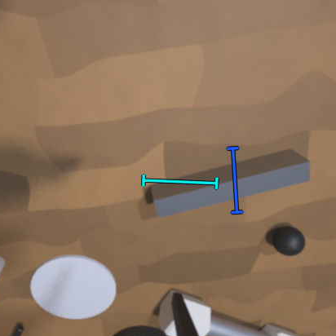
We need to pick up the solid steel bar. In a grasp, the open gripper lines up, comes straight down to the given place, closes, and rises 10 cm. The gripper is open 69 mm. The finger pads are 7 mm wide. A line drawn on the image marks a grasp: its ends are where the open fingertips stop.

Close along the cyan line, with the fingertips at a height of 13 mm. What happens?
A finger hits the solid steel bar on the way in.
